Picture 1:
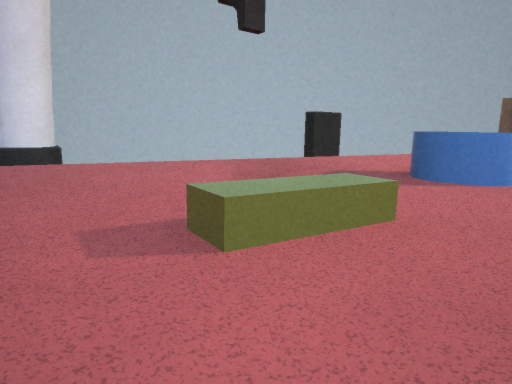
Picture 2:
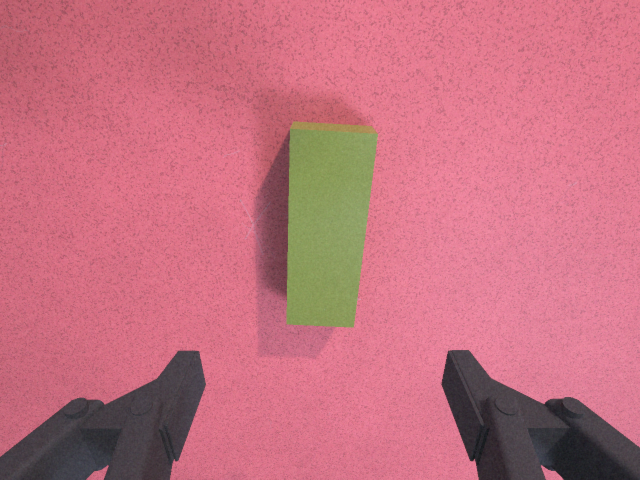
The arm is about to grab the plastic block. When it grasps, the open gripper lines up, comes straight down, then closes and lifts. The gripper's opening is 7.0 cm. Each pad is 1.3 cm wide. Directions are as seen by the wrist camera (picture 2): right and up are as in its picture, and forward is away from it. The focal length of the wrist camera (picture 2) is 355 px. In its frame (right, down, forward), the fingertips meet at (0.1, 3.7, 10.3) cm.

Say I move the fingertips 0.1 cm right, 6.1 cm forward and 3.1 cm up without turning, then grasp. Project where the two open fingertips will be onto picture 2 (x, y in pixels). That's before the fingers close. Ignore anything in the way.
(247, 253) and (399, 253)

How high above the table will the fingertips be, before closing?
3.0 cm

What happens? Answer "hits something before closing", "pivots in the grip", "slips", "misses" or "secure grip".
misses

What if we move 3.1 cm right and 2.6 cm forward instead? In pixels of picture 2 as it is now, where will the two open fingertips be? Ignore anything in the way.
(312, 341) and (505, 341)

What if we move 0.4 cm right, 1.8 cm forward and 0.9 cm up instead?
(230, 323) and (436, 322)

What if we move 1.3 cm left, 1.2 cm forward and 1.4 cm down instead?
(176, 397) and (392, 396)

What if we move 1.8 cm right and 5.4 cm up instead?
(263, 181) and (505, 179)

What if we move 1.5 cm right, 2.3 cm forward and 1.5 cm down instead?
(266, 387) and (463, 387)

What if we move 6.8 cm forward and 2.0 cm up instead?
(249, 275) and (394, 274)

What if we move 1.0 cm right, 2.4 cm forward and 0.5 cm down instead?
(253, 357) and (449, 357)
